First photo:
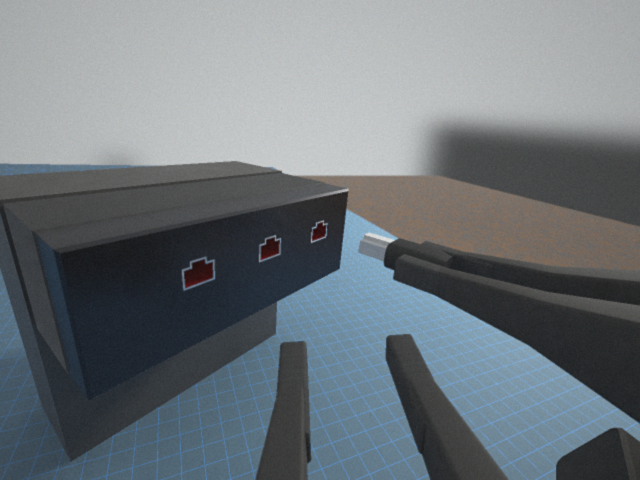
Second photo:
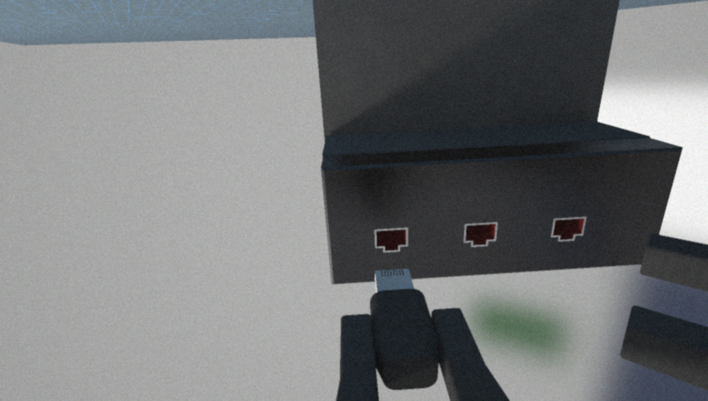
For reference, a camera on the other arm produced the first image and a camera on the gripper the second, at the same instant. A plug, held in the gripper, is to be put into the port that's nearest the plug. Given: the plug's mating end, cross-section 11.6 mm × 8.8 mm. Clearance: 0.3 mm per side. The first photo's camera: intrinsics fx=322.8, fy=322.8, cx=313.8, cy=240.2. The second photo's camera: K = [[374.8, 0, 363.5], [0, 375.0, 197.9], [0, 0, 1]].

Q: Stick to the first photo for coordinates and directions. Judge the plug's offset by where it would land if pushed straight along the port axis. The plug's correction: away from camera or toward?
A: Toward the camera.

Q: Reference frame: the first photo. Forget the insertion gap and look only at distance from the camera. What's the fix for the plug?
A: Move it toward the camera.

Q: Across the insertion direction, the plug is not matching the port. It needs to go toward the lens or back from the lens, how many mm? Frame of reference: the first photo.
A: Toward the lens, 2.3 mm.

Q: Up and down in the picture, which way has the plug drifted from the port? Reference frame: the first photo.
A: Up

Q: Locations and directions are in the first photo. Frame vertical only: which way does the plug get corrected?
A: Toward the bottom
